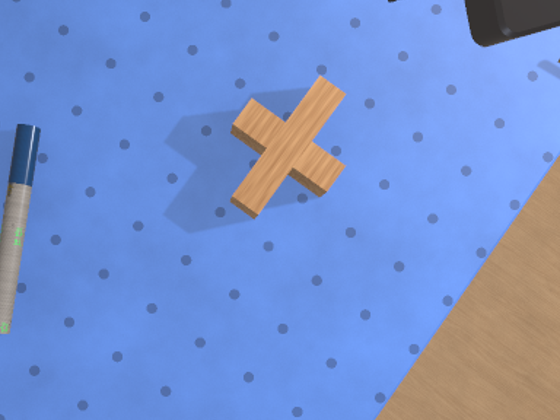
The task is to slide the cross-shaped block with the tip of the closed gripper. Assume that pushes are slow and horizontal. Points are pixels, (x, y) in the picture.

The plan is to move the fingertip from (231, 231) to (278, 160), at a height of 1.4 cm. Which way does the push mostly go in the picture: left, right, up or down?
up

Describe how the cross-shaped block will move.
It slides along with almost no turn.
